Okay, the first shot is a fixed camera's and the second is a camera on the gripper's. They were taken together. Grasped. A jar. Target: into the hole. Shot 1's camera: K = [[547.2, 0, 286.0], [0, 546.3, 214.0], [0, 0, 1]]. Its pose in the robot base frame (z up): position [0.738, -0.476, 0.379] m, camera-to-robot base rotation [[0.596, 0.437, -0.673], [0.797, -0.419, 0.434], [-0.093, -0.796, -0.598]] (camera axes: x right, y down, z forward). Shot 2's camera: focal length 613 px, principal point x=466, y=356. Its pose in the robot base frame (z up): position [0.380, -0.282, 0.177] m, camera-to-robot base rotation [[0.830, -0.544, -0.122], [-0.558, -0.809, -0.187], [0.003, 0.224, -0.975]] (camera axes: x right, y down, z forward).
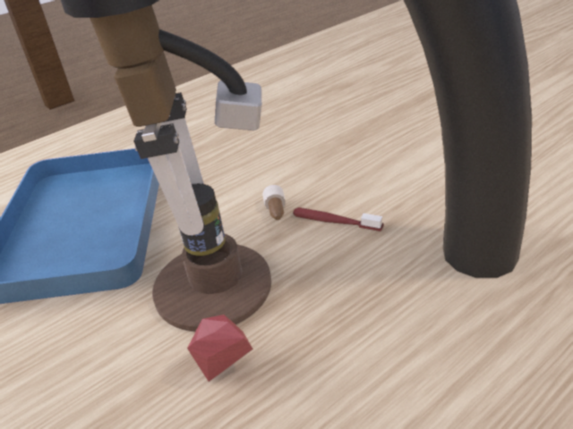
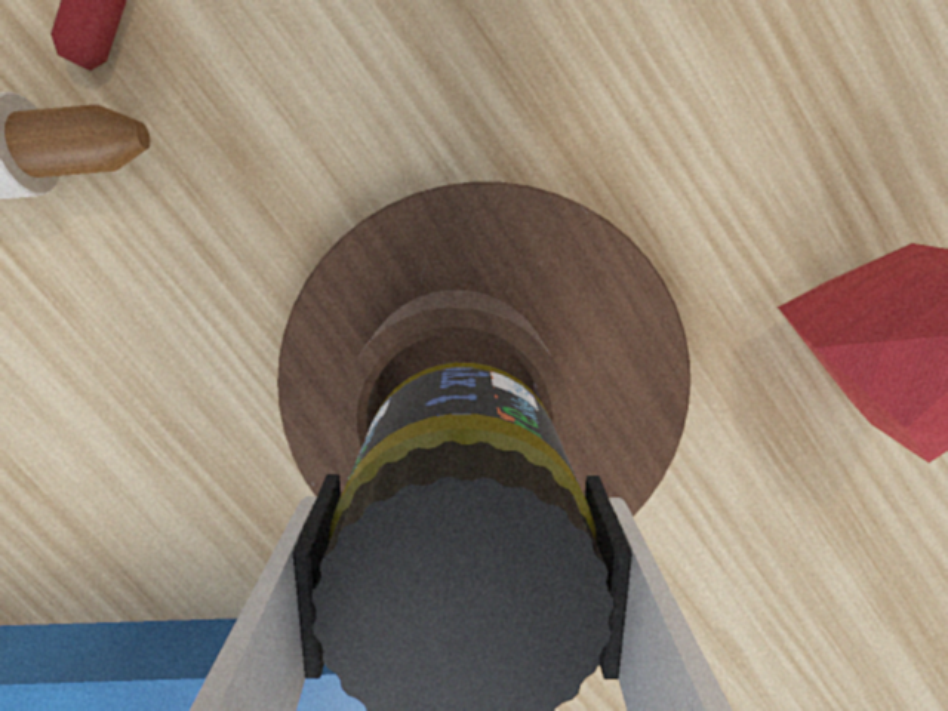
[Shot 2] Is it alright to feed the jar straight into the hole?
Not yet. Move the jar 1.9 mm left and 2.4 mm closer to the camera. Then slide it straight in.
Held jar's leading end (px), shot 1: x=204, y=242
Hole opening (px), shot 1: x=209, y=249
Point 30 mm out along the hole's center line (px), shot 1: x=203, y=225
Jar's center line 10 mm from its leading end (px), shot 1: x=203, y=234
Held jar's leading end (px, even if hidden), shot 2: x=462, y=450
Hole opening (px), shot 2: x=454, y=423
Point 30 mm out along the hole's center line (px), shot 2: x=452, y=477
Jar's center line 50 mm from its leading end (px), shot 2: x=462, y=587
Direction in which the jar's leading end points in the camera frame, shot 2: [-0.01, -0.22, 0.97]
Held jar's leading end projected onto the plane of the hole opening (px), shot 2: x=462, y=433
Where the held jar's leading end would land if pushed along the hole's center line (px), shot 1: x=206, y=251
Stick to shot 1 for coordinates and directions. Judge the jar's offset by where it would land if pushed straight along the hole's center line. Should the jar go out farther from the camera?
Yes
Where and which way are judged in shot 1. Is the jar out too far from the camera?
No
